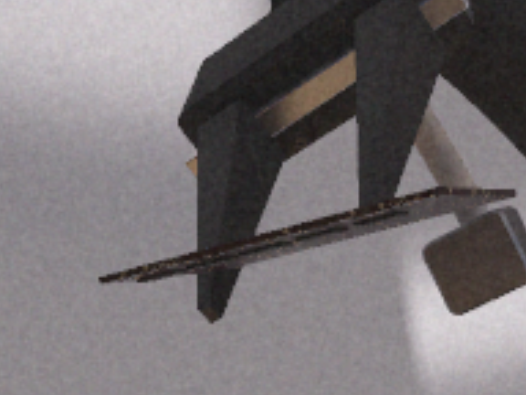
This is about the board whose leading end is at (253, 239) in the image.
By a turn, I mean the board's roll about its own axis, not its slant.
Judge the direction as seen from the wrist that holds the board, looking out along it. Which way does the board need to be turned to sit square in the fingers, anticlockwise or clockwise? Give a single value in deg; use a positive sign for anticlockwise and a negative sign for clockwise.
-16
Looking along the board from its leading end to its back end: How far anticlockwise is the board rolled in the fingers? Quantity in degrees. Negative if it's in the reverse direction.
-16
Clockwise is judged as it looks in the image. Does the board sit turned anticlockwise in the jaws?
no
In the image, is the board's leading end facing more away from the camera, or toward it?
toward
